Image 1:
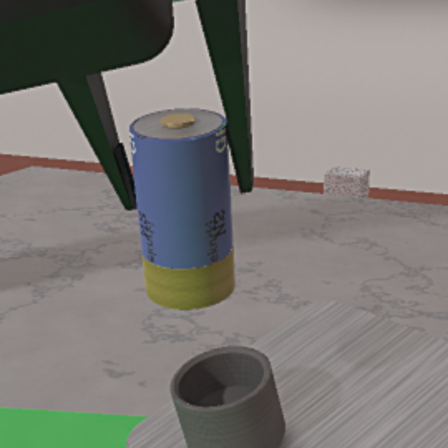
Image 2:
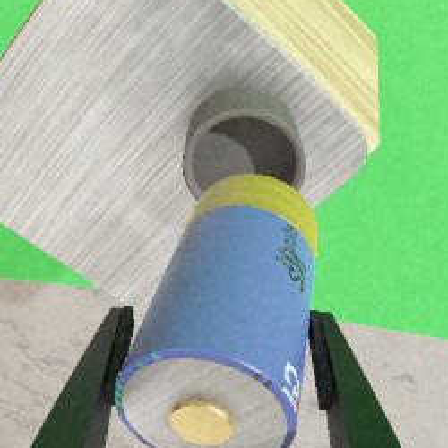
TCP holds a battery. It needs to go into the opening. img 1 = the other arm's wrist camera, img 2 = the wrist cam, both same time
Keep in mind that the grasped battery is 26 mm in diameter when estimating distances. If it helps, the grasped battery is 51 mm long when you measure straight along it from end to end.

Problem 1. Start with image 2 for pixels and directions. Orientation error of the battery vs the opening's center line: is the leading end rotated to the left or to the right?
right
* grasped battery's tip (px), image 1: (190, 287)
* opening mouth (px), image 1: (220, 375)
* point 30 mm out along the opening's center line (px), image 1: (196, 292)
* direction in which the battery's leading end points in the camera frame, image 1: [0.05, 0.90, 0.43]
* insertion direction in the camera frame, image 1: [0.23, 0.88, 0.42]
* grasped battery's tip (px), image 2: (254, 230)
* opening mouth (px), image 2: (244, 167)
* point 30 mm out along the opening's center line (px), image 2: (247, 225)
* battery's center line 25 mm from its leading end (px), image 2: (233, 305)
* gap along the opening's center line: 32 mm
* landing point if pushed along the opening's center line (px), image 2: (249, 167)
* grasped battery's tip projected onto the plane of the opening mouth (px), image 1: (215, 376)
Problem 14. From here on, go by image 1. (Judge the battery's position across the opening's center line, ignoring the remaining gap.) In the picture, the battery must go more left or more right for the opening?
More right
